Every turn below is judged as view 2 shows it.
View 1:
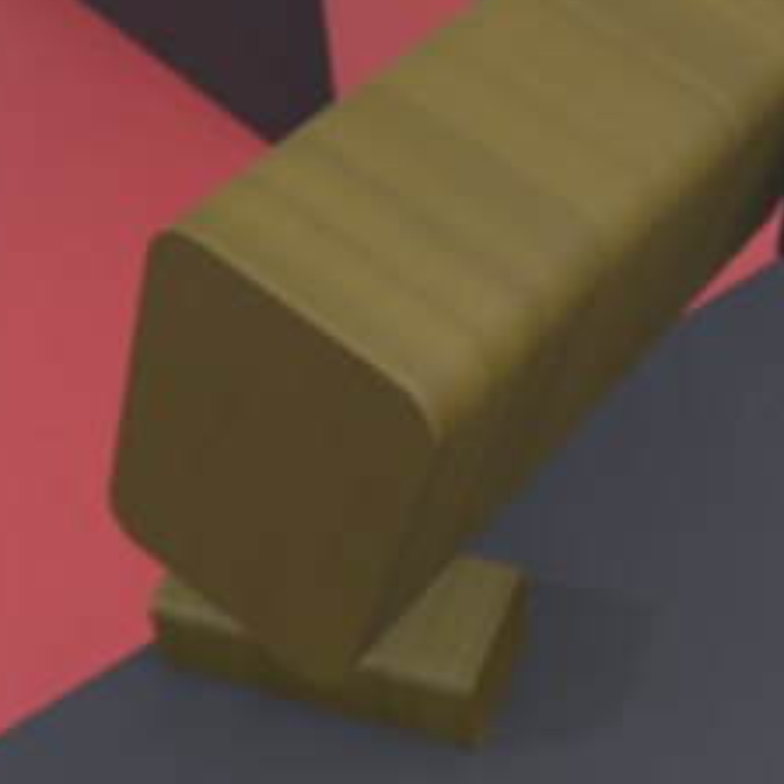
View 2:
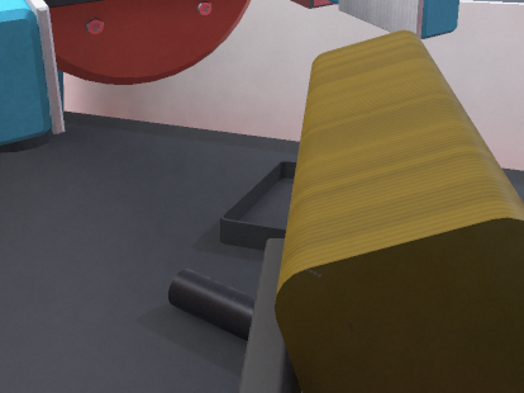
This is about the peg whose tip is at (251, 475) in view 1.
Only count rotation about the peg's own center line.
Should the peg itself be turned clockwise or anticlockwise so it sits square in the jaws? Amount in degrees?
clockwise, 16 degrees
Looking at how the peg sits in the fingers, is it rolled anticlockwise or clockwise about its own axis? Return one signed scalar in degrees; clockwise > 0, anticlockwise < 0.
-16
